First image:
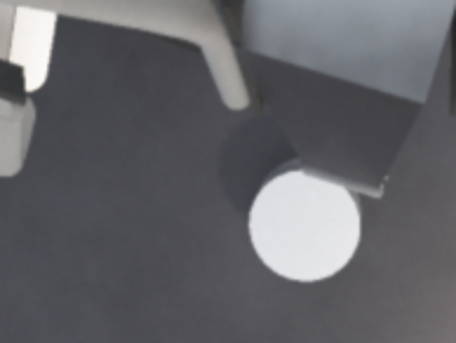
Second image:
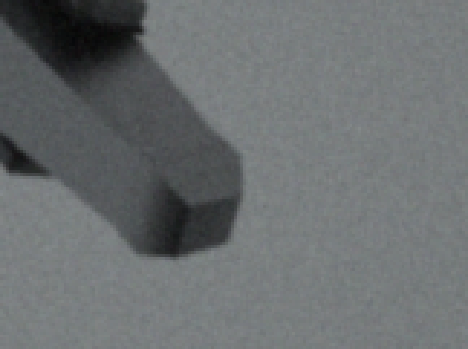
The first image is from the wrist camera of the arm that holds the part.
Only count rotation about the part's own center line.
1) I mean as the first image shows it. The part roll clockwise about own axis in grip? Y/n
Yes

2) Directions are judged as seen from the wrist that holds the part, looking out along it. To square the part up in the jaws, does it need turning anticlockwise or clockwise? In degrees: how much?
16.6 degrees anticlockwise

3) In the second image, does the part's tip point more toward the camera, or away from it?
Toward
